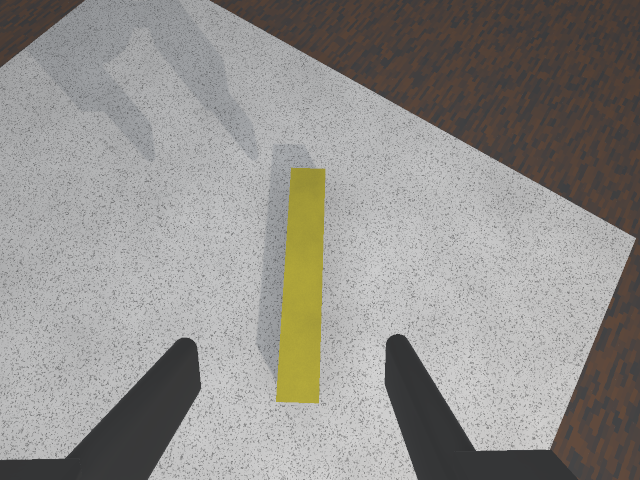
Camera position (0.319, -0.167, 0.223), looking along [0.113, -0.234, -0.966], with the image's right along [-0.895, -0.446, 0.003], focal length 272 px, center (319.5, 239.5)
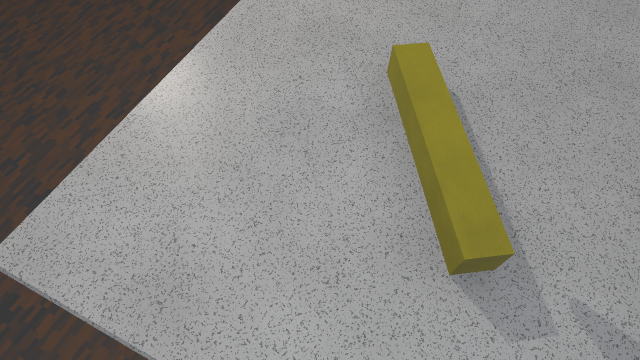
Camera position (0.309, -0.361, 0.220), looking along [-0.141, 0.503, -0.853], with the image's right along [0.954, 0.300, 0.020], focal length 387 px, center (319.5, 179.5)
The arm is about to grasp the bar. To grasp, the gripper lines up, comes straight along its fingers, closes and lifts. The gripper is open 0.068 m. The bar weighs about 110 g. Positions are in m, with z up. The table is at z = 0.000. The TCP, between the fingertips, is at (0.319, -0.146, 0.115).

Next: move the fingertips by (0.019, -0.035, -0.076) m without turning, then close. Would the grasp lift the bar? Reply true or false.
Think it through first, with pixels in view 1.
Open fingertips: (252, 280) and (353, 279)
Their height above the table: 0.039 m
Way in: clear.
Between the pads: nothing. They close 0.009 m short of it.
Answer: false

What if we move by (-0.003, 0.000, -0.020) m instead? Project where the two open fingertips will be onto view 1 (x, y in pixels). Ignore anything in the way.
(224, 360) and (380, 357)

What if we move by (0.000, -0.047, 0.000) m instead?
(262, 255) and (430, 252)
